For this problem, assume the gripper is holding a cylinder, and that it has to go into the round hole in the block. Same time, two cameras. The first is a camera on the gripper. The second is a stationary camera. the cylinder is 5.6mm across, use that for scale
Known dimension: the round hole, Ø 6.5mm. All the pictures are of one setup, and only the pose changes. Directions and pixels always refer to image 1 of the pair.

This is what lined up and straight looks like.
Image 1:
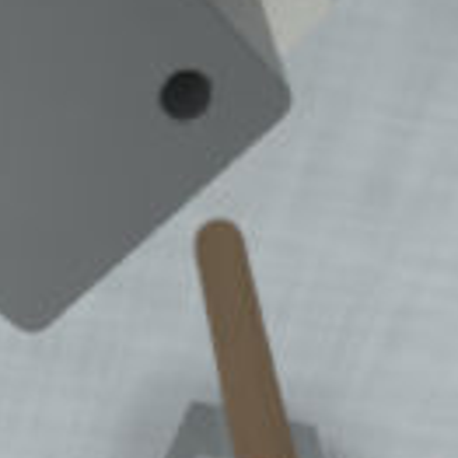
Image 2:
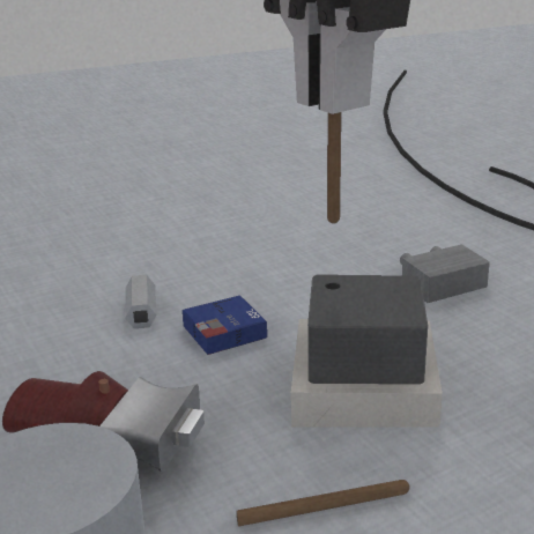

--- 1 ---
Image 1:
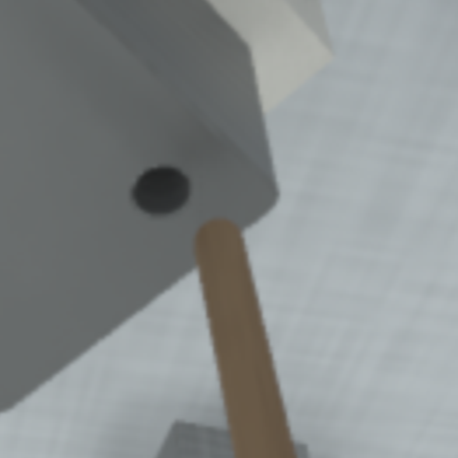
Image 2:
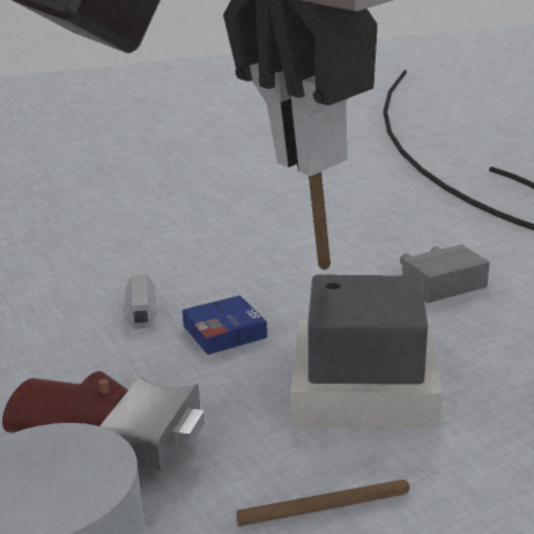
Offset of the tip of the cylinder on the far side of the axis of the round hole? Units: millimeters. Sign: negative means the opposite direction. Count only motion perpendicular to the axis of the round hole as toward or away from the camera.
1.3
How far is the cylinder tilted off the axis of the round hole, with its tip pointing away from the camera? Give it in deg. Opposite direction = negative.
6.7
